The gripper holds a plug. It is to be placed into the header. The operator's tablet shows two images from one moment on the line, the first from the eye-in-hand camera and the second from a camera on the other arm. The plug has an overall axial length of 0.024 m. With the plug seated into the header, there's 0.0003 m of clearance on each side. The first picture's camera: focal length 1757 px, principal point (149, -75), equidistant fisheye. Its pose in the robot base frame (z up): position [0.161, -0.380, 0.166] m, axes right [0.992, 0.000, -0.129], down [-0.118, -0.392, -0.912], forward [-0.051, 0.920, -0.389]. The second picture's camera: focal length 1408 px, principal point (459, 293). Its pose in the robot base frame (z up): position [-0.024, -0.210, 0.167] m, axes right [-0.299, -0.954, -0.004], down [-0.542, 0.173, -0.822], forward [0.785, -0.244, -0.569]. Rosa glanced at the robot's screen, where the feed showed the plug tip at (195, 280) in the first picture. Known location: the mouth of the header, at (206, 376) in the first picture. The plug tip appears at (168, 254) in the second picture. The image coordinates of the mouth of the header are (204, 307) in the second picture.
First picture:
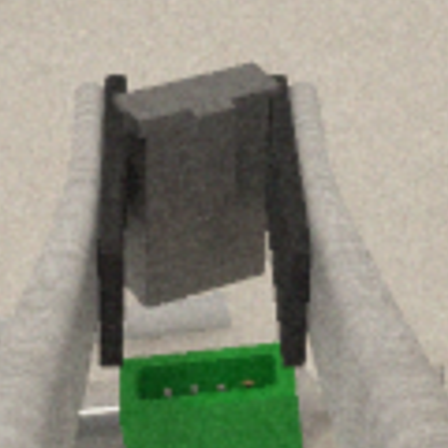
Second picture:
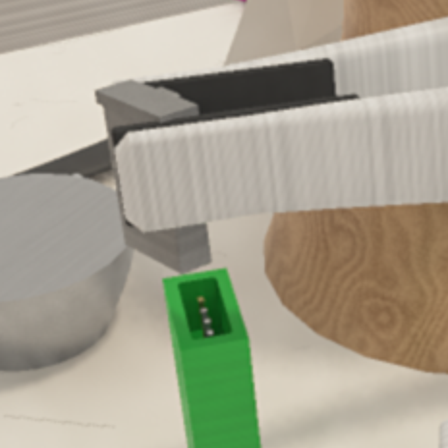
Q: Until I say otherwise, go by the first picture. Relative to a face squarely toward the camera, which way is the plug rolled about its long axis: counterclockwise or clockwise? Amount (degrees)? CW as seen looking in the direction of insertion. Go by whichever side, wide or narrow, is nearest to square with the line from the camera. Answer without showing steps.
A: 28° counterclockwise
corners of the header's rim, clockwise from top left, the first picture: (137, 367), (274, 352), (278, 385), (136, 400)
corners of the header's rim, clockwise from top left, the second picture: (176, 282), (216, 276), (233, 333), (191, 340)
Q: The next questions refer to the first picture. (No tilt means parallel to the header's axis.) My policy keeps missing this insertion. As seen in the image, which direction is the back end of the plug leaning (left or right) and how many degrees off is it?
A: Right, 7 degrees
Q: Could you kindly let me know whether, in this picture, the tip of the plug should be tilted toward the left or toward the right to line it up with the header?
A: The tip should be tilted toward the right.
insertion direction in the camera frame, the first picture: [0.13, 0.91, 0.39]
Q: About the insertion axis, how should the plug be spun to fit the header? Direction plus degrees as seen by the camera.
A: CW 27°
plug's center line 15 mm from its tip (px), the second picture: (153, 157)
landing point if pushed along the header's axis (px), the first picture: (205, 354)
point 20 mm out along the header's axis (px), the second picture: (189, 191)
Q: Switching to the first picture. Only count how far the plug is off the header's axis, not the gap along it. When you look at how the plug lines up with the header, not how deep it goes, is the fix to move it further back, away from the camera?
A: No
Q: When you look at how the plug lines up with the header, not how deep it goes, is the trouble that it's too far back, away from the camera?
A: Yes
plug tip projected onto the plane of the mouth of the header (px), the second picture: (176, 312)
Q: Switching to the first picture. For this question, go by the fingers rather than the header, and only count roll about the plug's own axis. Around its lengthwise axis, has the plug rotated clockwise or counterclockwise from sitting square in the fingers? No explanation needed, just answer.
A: counterclockwise
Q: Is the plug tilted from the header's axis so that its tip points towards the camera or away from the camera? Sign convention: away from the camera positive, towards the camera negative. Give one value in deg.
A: 1
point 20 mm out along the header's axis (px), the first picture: (185, 227)
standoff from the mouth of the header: 10 mm
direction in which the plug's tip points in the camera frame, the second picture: [0.04, 0.89, 0.46]
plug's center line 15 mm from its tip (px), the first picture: (197, 164)
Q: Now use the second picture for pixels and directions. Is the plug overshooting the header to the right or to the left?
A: left
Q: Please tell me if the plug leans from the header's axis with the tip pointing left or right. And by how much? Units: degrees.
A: 0°
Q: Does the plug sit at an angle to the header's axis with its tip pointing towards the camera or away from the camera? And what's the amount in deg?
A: 7° towards
